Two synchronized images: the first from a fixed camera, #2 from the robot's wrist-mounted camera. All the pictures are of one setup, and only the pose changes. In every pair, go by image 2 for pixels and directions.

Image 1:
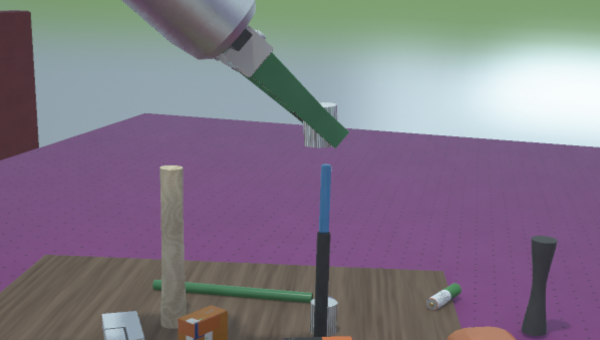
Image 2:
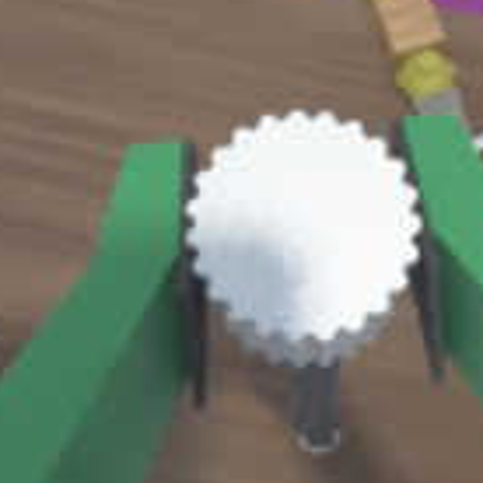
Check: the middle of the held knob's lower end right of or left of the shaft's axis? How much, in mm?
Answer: Right, 0.5 mm
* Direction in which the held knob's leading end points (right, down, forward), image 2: [0.01, 0.31, 0.95]

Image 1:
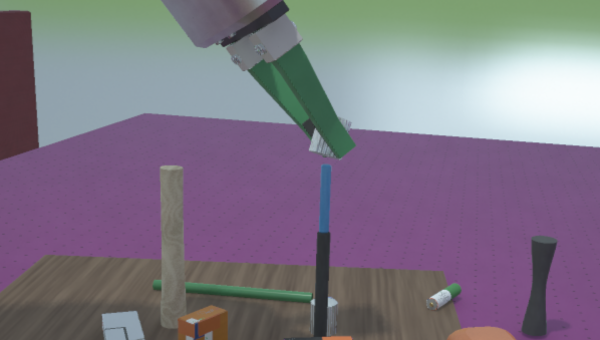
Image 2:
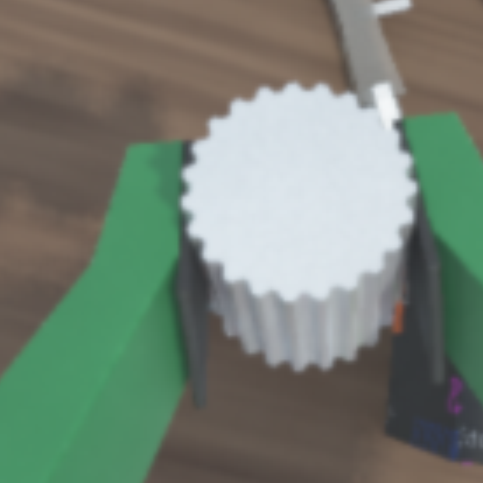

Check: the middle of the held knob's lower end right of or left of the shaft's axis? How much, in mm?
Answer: Left, 3.5 mm
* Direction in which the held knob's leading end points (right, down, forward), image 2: [0.02, 0.45, 0.89]
